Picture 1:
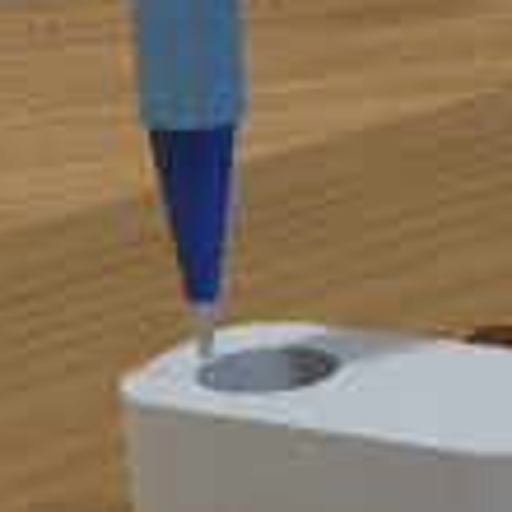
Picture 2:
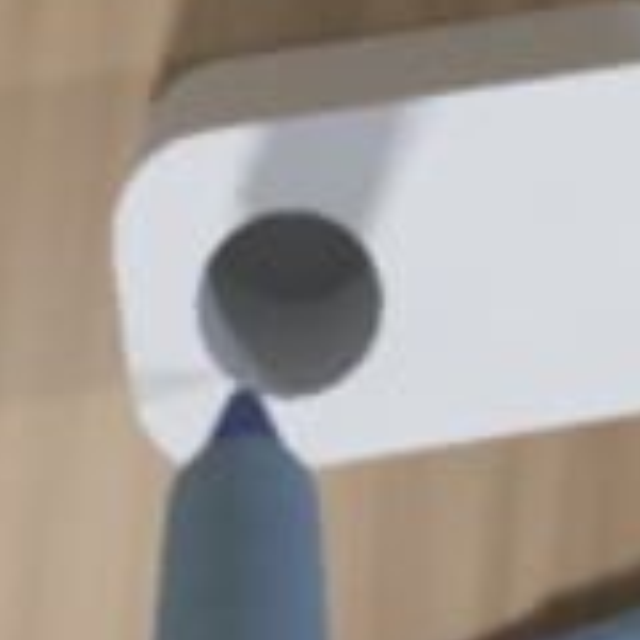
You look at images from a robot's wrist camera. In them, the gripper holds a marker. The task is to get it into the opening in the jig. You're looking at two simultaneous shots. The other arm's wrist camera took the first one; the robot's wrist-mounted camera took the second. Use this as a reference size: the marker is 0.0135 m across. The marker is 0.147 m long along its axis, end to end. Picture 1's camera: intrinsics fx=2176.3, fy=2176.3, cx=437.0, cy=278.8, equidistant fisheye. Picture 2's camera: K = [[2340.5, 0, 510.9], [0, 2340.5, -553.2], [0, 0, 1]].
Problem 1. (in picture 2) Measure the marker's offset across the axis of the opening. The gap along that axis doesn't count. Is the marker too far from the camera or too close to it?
Too far from the camera, by 7.0 mm.

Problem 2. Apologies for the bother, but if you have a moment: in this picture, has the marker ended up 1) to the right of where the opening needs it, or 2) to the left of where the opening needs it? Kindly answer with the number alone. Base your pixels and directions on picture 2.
2

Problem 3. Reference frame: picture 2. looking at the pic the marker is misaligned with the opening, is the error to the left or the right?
to the left

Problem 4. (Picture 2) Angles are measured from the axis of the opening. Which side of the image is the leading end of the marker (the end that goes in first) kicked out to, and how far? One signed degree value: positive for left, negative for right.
2.3°

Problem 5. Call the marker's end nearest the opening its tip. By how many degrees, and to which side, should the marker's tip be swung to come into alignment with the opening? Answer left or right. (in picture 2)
2.3 degrees, right
